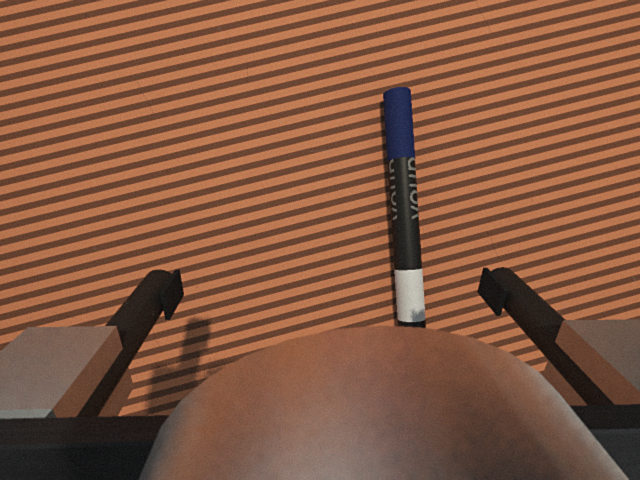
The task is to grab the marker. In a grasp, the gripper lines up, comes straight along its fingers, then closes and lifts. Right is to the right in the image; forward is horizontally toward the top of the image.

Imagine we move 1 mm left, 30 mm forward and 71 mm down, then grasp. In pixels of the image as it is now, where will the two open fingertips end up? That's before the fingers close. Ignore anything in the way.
(225, 214) and (416, 214)

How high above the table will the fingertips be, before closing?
13 mm

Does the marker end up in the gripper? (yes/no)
no
